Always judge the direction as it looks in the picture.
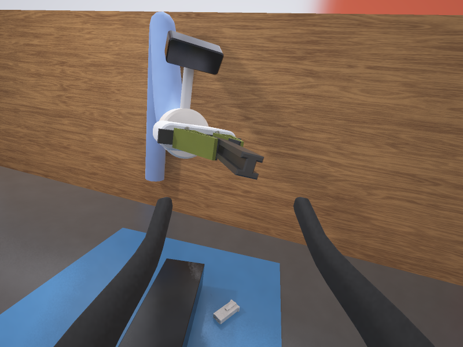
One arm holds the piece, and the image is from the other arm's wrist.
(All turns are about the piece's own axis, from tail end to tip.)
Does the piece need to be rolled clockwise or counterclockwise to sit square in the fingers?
counterclockwise
